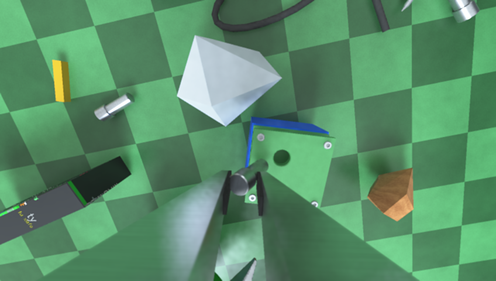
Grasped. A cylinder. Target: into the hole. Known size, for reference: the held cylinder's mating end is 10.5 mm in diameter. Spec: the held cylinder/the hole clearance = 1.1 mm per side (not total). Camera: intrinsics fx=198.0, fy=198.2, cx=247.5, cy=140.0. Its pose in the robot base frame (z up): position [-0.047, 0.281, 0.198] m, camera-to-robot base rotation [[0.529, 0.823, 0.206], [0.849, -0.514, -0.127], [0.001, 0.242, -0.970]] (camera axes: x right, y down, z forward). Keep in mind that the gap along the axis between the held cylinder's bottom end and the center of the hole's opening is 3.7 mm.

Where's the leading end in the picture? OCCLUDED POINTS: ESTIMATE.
(262, 165)

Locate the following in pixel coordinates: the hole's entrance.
(281, 158)

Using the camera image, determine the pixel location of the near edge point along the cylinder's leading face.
(260, 159)

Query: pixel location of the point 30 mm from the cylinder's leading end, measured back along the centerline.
(242, 181)

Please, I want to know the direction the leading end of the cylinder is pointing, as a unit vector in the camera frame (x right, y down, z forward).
[0.46, -0.21, 0.86]

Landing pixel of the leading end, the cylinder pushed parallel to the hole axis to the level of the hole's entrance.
(261, 163)

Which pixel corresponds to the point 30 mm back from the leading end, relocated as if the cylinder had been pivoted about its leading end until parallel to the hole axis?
(265, 183)

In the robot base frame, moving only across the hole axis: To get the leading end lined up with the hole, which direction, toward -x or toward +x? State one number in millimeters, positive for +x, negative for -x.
+4.2

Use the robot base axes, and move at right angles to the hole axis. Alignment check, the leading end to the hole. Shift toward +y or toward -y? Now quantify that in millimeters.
+y, 15.0 mm

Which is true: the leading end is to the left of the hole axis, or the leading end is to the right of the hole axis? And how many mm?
Left, 15.5 mm

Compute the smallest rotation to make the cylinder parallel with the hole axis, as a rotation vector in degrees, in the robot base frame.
[-23, 15, 0]

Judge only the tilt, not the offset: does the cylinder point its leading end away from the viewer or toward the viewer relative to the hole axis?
Away

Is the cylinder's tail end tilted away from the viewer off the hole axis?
No

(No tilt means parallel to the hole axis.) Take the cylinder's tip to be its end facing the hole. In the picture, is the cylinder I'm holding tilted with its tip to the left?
No

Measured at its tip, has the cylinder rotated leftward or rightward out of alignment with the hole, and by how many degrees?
Rightward, 26°

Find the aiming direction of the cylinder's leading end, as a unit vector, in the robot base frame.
[0.25, 0.39, -0.89]
